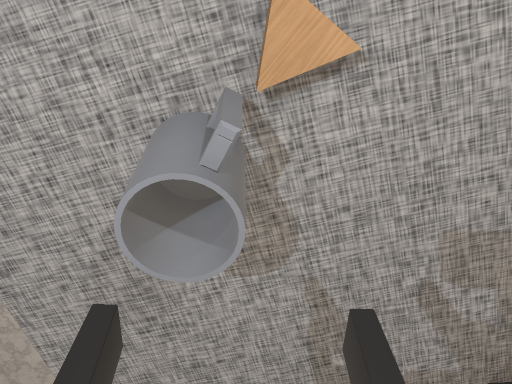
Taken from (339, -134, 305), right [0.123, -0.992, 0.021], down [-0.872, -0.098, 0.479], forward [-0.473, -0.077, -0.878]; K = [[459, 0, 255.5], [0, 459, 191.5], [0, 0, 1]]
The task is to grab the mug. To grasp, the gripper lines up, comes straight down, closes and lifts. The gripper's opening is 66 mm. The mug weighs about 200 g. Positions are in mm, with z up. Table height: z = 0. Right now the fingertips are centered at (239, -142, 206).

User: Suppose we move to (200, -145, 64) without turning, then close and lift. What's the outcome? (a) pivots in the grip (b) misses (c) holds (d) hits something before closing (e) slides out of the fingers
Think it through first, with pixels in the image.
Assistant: Open fingertips: (183, 201) and (292, 204)
Their height above the table: 64 mm
Way in: clear.
The fingers overlap it by 32 mm from their tips.
Width at the pads: 4 mm
Once gripped, the pads press on it head-on.
Weight: about 200 g
Center of mass: (194, 177), 31 mm horizontally from the middle of where it's gripped
The pads can hold that.
Answer: c
